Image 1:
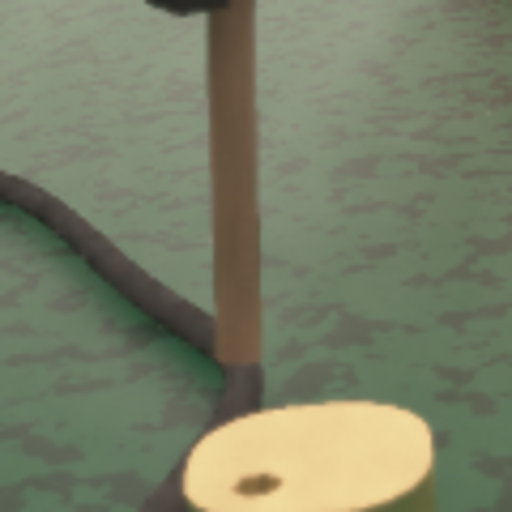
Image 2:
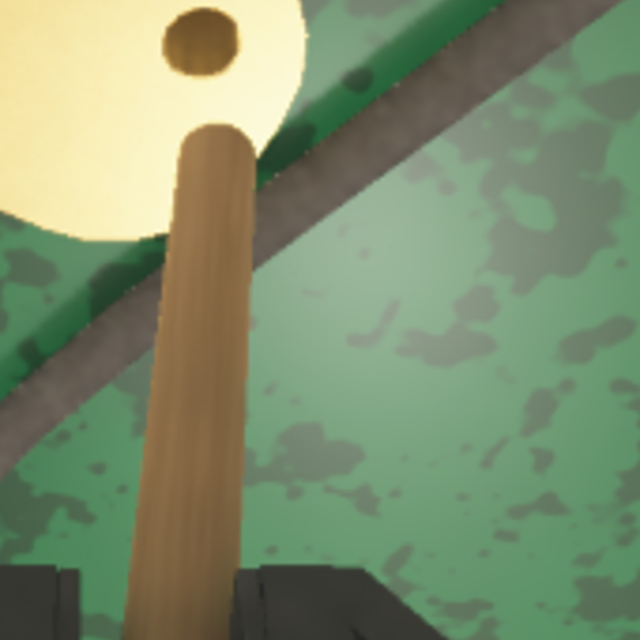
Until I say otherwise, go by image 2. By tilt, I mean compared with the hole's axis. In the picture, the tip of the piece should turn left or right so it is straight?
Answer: left
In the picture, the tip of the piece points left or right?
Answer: right
